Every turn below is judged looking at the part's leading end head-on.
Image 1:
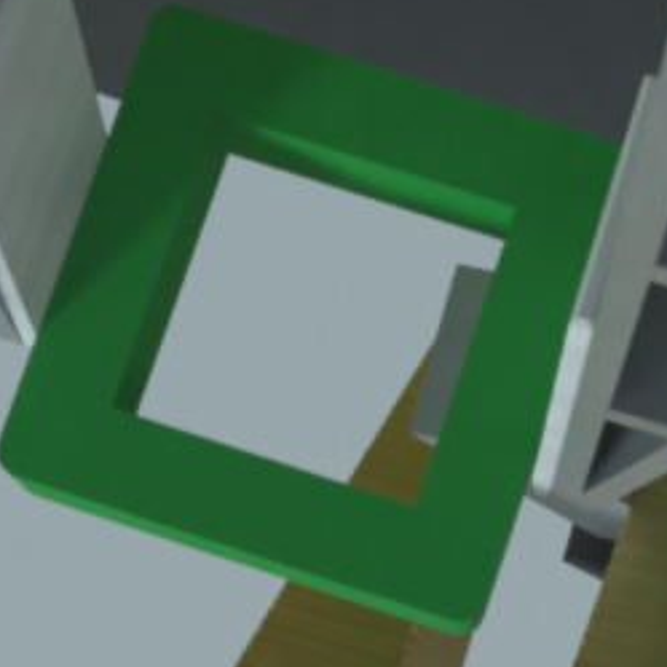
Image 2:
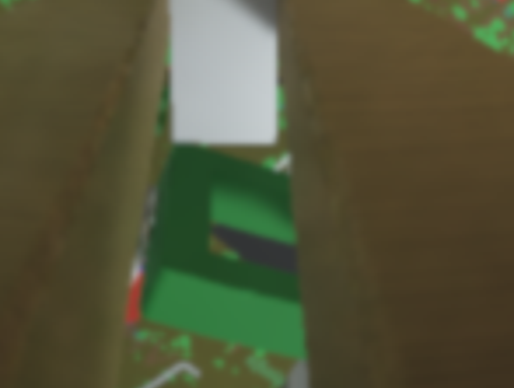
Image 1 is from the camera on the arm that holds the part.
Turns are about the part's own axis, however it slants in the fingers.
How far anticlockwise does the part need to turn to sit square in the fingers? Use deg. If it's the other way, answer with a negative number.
-2
